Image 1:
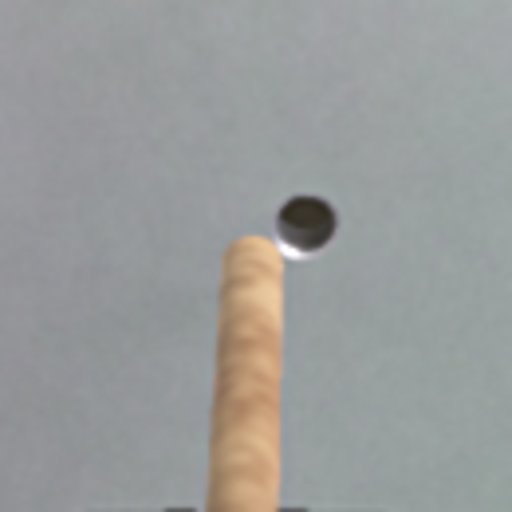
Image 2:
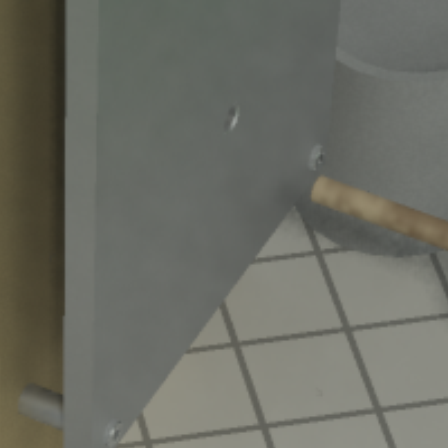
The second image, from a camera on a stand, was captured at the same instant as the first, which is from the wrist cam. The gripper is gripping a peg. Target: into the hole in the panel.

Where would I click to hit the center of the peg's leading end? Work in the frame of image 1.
(251, 263)
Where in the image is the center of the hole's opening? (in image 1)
(305, 226)
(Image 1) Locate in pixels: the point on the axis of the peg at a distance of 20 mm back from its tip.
(246, 401)
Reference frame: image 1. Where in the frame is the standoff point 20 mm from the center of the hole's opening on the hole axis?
(310, 346)
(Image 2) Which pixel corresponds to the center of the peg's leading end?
(315, 188)
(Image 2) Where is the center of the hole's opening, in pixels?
(231, 118)
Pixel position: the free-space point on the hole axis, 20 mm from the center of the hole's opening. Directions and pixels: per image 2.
(356, 162)
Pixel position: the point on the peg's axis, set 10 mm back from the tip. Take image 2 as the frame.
(379, 211)
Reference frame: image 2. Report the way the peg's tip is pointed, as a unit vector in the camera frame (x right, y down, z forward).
[-0.88, -0.36, 0.31]
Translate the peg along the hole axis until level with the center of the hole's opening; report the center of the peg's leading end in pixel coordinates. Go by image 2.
(217, 153)
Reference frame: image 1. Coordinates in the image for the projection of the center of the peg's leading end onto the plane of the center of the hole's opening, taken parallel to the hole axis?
(251, 172)
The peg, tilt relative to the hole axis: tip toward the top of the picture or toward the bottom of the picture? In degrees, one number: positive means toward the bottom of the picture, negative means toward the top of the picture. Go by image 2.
0
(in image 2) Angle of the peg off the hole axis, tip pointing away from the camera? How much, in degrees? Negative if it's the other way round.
-1
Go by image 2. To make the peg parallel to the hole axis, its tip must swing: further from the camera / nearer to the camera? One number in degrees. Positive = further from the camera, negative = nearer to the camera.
1
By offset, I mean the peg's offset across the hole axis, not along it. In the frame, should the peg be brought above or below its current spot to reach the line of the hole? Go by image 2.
Above
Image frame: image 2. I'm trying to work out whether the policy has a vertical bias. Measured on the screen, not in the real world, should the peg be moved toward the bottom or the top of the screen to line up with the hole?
Top
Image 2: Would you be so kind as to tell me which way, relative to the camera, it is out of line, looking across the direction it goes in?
Toward the camera
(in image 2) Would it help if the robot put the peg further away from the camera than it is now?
Yes
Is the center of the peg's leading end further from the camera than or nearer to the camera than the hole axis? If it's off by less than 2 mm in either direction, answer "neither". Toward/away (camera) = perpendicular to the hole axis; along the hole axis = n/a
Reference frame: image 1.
nearer
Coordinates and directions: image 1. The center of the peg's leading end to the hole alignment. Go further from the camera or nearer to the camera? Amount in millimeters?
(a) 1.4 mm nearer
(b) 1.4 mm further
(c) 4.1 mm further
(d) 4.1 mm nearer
c
